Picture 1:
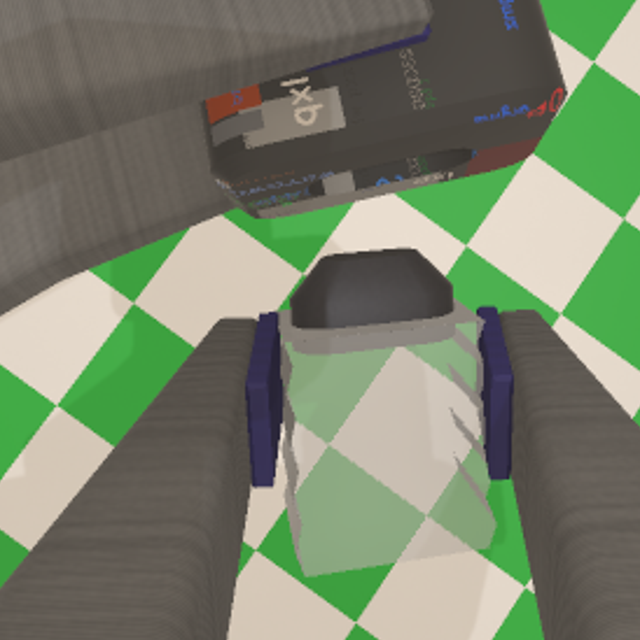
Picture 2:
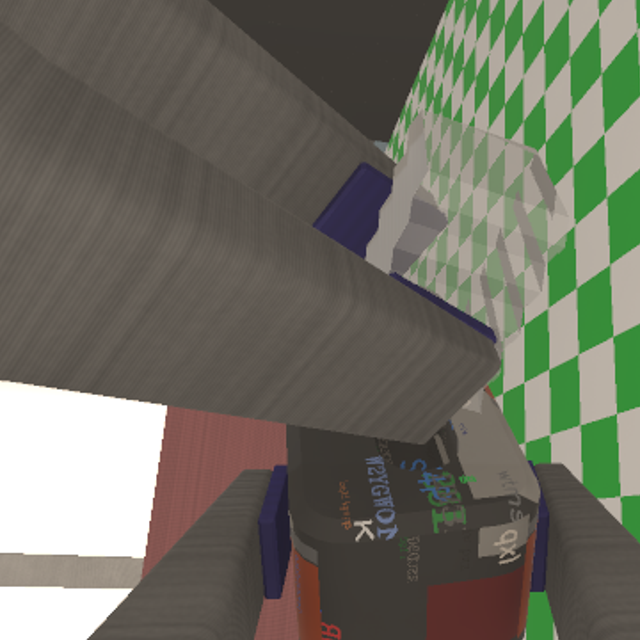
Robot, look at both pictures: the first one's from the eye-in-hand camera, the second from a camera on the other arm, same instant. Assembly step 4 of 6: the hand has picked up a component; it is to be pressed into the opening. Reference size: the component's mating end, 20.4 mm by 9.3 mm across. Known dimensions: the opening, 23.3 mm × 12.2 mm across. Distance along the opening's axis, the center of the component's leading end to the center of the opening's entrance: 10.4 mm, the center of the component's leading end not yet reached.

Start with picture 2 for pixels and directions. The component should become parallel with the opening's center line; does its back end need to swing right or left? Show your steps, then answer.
Tip at [393, 383]
30 mm back along its center line: [473, 194]
If it were straight, that would be at [393, 172]
The difference has a component of 79.6 px right
At about 8.25 px/mm, that's 79.6 / 8.25 = 9.6 mm
Its back end leans asin(9.6 / 30) = 19° that way, so its tip points left
So: Left
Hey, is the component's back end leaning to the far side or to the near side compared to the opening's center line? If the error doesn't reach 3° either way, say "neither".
Near side
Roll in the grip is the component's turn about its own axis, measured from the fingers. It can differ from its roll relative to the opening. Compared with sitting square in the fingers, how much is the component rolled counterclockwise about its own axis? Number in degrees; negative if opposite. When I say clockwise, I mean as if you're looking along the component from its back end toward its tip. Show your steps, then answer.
Across its tip, its midline runs from [374, 378] to [412, 388]
Square in the fingers, that would run from [374, 380] to [412, 386]
So it's rolled about 10° clockwise
So: -10
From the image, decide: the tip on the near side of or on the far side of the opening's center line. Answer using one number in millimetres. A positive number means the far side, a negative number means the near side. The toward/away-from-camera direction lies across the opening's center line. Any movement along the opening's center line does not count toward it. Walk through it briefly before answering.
Picture 2: tip at [393, 383], opening at [411, 422]
Picture 1: tip at [369, 254], opening at [392, 172]
Let g be the gap along the axis, d the offset away from picture 2's camera, and s the offset to the right in picture 2
s ≈ -2.6 mm
In picture 2 it looks 5.3 mm out along the axis: 0.83 g + 0.56 d + 0.01 s = 5.3
In picture 1 it looks -5.0 mm across the axis (right is positive): 0.97 d - 0.23 s = -5.0
Solving: g = 10.3 mm, d = -5.8 mm
So: -5.8
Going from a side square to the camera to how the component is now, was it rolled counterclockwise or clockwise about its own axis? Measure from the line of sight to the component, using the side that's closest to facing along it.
Counterclockwise
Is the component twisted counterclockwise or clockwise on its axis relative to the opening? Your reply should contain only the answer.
Clockwise
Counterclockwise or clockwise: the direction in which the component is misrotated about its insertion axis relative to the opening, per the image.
clockwise
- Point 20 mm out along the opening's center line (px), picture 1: [427, 323]
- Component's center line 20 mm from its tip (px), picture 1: [379, 414]
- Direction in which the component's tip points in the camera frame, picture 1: [-0.06, -1.00, 0.01]
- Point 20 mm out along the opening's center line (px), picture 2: [413, 303]
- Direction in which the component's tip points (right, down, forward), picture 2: [-0.34, 0.81, 0.47]
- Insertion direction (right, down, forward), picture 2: [-0.02, 0.91, 0.42]
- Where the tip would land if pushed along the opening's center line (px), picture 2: [393, 445]
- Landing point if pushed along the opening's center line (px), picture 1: [352, 174]
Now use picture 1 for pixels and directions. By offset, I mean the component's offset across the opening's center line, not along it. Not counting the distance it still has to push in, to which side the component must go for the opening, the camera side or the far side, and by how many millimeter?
To the far side, 3.8 mm.
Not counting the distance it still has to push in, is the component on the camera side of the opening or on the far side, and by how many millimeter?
On the camera side, 3.8 mm.
